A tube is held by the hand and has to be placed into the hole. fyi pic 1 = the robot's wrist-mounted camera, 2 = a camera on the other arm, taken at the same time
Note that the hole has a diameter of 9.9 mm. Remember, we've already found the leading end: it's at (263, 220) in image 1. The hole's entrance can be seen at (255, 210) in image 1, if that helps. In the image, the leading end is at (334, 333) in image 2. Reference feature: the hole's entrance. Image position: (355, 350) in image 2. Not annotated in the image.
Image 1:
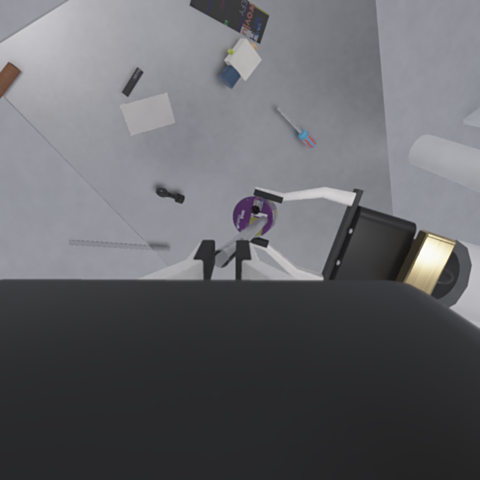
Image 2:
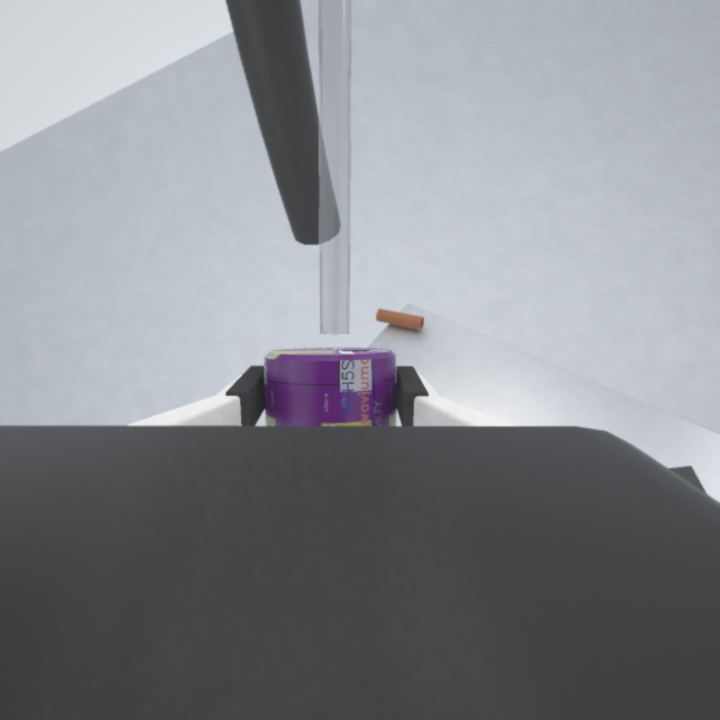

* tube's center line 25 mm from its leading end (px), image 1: (259, 223)
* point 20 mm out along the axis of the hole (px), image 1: (250, 211)
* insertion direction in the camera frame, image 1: [0.25, -0.17, 0.95]
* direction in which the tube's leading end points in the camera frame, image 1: [0.20, -0.17, 0.97]
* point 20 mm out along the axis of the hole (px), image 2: (355, 288)
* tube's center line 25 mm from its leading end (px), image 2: (334, 246)
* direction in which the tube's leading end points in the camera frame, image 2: [-0.01, 0.99, 0.14]
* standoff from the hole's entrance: 6.0 mm
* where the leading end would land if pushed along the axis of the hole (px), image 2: (335, 353)
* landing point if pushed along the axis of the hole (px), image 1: (264, 219)
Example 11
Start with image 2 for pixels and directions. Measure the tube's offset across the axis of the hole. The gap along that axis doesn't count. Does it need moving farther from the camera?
Yes.
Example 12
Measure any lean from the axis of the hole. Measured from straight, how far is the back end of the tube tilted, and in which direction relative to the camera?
3°, toward the camera
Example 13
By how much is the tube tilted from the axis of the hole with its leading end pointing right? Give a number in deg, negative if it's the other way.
-1
